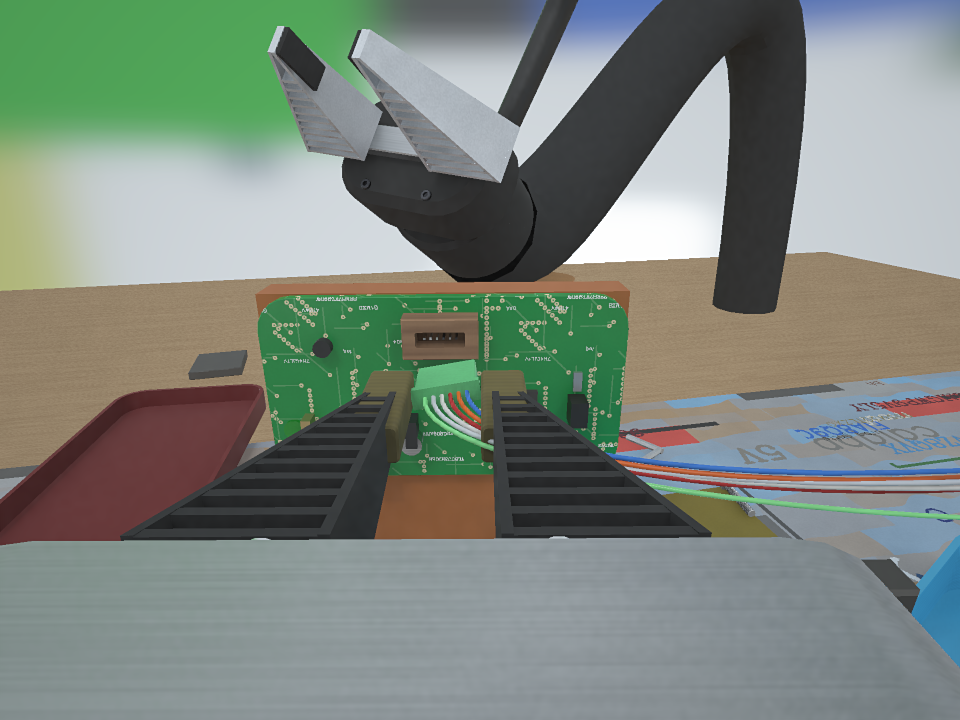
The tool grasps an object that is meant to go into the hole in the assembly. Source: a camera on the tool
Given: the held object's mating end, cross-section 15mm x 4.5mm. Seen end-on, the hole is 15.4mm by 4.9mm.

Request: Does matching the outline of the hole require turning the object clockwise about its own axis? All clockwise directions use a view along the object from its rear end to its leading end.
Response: yes
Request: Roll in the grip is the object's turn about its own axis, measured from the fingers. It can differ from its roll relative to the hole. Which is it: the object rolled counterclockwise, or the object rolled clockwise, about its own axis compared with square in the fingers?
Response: counterclockwise
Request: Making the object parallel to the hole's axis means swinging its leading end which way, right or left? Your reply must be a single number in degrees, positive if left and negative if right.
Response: -0.4
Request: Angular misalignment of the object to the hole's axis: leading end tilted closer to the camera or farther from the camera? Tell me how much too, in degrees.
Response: farther, 2.6 degrees
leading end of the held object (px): [448, 371]
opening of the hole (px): [439, 340]
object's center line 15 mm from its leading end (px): [446, 392]
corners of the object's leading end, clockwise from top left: [418, 368], [474, 358], [477, 374], [422, 384]
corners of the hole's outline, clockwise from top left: [414, 332], [464, 332], [465, 347], [415, 348]
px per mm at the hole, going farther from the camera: 3.1
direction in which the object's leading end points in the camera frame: [-0.02, -0.31, 0.95]
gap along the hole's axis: 26 mm
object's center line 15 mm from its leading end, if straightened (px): [445, 394]
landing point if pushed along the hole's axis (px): [451, 340]
